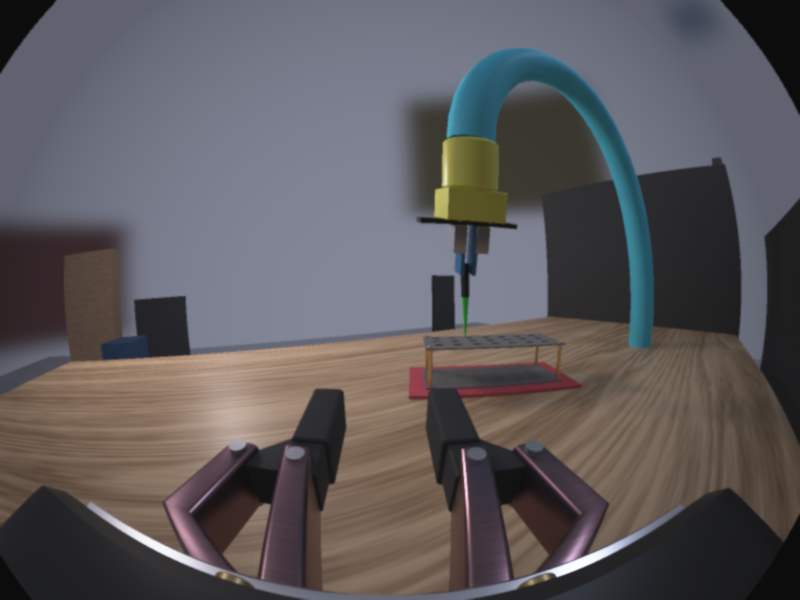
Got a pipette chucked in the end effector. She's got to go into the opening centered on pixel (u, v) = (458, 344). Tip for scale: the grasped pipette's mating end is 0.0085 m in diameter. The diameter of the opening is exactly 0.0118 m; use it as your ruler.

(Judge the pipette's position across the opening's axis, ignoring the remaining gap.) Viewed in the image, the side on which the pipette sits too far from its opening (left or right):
Right
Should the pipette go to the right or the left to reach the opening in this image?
The left
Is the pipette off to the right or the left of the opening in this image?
The right
